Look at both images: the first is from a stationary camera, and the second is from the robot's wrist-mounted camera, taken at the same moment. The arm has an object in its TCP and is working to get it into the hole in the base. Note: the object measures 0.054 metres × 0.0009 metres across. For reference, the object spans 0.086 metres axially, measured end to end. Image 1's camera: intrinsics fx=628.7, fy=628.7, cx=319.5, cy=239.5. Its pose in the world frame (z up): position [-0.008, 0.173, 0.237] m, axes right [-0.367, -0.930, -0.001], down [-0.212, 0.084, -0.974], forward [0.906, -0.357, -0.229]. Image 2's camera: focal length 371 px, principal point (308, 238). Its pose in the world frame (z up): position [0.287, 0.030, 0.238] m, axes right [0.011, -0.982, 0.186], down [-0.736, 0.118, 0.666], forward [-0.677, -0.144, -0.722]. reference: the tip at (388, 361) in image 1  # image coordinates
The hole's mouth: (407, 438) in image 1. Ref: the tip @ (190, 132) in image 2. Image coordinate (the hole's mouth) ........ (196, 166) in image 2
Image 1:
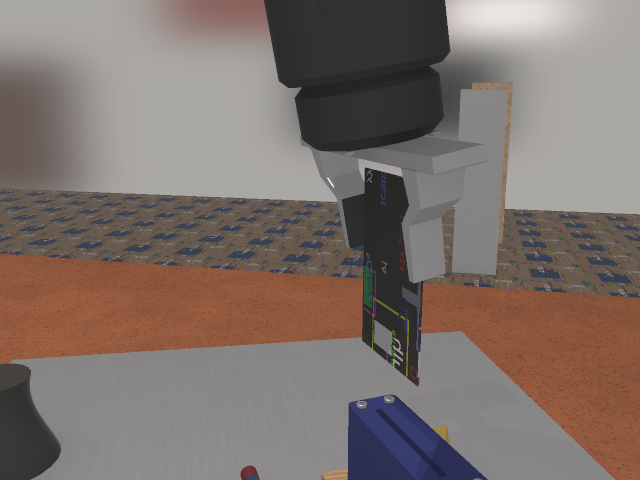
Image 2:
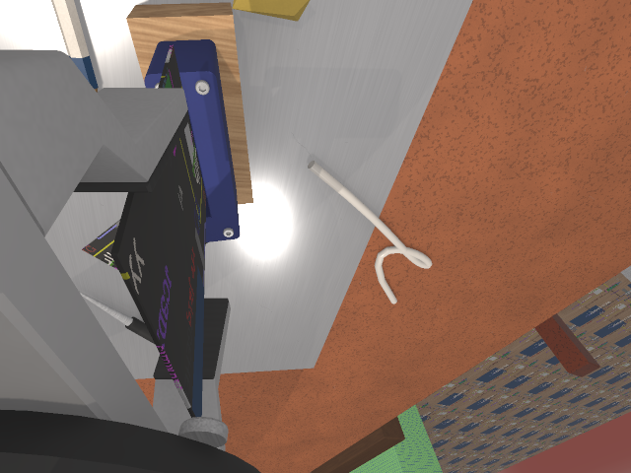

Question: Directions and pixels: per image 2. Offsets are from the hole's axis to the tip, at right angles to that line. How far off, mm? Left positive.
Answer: 2.8 mm
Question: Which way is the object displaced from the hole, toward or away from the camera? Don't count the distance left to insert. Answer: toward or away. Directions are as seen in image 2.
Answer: toward
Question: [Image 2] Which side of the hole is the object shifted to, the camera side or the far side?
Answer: The camera side, 27.1 mm.
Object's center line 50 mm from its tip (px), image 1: (390, 256)
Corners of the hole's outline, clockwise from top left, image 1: (374, 409), (381, 408), (447, 474), (440, 476)
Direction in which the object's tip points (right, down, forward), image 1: [0.00, 0.97, 0.23]
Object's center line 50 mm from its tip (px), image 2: (182, 229)
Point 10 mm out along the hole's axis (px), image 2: (195, 179)
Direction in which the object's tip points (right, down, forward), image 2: [-0.19, -0.67, 0.72]
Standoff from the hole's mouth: 23.3 mm
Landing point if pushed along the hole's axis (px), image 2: (193, 104)
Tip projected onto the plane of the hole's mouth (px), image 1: (386, 408)
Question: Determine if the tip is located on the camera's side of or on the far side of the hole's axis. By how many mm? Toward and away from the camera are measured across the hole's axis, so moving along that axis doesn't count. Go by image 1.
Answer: Far side, 25.5 mm
